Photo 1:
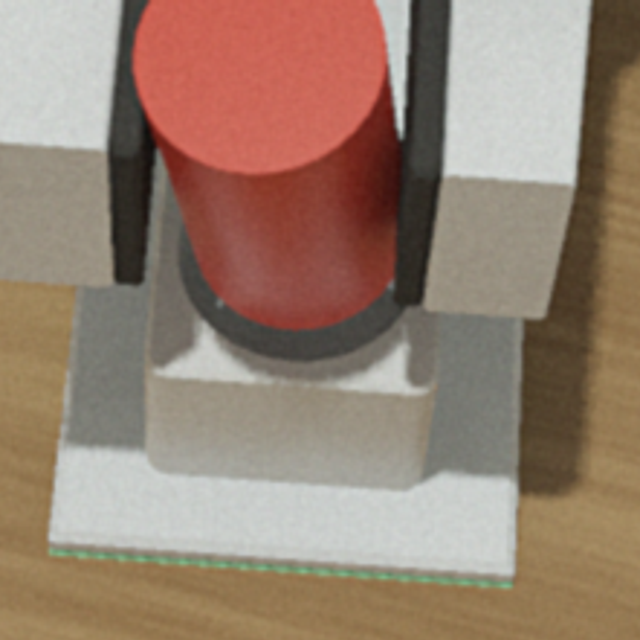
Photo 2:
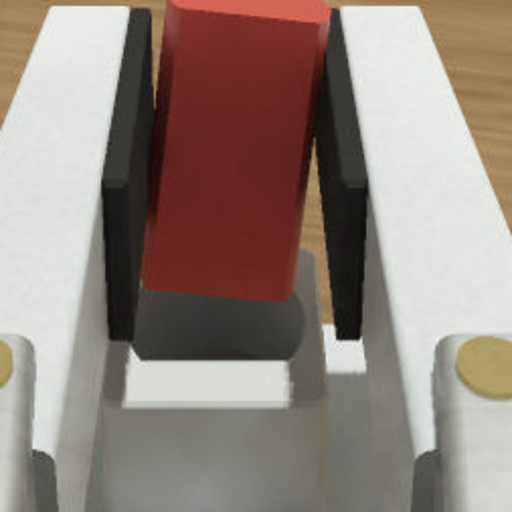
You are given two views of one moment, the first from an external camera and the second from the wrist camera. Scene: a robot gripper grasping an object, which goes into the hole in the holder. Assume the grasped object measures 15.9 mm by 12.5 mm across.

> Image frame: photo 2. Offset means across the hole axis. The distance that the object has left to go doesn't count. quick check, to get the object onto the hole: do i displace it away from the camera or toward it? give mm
toward the camera, 1 mm

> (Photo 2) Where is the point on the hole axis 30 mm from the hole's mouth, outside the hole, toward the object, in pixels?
[213, 60]

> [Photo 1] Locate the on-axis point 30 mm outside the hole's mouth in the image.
[317, 4]

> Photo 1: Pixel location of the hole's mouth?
[299, 254]

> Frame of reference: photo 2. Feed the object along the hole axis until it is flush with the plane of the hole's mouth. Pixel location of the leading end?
[216, 313]

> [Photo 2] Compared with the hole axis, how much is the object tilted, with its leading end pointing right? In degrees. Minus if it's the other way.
-7

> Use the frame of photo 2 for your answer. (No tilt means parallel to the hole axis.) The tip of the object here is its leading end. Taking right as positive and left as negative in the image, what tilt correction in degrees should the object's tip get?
7°

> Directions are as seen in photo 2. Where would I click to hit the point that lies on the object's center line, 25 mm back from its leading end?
[245, 33]

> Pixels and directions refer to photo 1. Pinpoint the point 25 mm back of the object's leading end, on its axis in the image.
[265, 76]

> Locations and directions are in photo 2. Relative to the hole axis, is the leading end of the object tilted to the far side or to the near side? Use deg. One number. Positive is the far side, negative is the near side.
-11

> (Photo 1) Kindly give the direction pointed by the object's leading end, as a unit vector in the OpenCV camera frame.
[0.09, 0.21, 0.97]

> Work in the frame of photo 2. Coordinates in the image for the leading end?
[215, 271]

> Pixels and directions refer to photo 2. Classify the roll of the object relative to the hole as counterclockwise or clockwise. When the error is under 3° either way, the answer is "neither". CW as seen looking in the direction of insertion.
neither

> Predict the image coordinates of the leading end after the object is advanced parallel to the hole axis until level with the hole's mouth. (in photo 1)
[298, 263]

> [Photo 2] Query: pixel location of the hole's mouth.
[215, 318]

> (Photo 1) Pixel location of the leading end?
[301, 225]

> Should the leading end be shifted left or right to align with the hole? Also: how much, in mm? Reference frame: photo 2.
0 mm

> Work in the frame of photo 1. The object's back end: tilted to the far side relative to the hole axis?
No

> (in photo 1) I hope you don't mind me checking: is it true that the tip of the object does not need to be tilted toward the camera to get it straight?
No

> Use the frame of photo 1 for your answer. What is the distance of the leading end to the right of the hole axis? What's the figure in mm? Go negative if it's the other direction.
0
